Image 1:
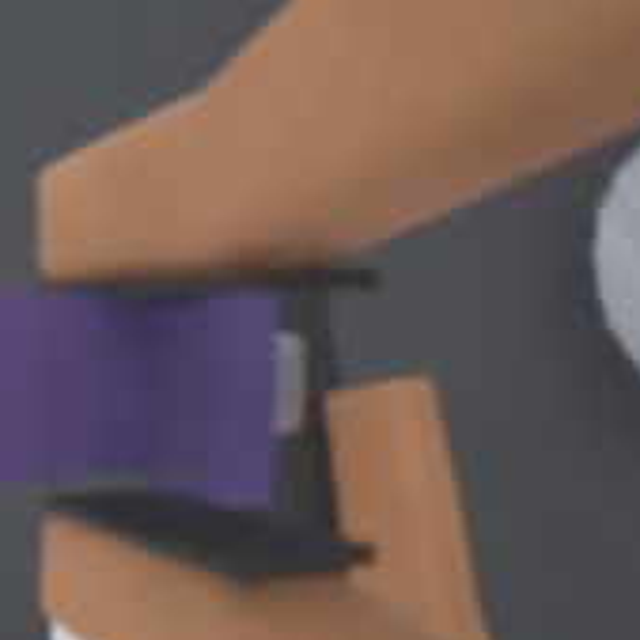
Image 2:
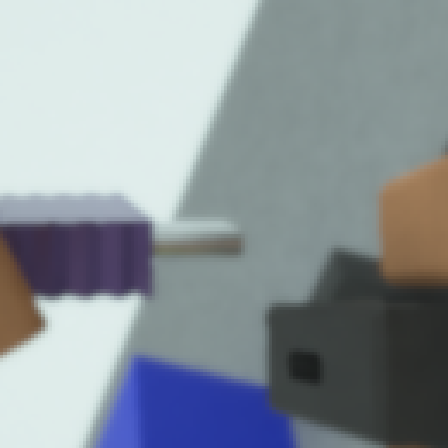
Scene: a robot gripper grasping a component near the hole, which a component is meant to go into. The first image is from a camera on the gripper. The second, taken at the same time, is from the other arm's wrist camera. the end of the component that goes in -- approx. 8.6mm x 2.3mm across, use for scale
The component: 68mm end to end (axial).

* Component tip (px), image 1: [292, 383]
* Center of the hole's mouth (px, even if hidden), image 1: [226, 398]
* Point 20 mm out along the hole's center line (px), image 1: [109, 410]
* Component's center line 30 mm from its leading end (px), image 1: [94, 384]
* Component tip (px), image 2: [232, 238]
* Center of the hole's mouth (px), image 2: [304, 366]
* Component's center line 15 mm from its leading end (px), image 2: [54, 241]
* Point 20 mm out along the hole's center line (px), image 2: [73, 376]
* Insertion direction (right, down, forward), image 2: [0.97, -0.02, 0.23]
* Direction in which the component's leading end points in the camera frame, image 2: [0.98, -0.02, 0.19]
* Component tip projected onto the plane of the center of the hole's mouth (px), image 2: [301, 237]
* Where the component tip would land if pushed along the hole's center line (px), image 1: [322, 379]
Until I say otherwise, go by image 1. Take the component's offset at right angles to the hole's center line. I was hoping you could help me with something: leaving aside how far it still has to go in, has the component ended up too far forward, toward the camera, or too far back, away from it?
forward
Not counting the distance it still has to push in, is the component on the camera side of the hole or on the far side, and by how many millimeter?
On the camera side, 11.2 mm.
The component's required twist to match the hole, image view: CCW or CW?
CCW
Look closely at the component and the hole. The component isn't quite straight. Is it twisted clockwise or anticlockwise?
clockwise
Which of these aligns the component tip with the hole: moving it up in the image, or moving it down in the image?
Down
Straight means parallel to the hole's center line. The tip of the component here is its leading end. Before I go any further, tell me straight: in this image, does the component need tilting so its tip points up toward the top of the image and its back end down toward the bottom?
Yes
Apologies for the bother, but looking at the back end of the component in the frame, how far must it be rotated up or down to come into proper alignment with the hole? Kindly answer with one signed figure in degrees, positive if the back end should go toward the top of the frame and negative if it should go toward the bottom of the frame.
-2°
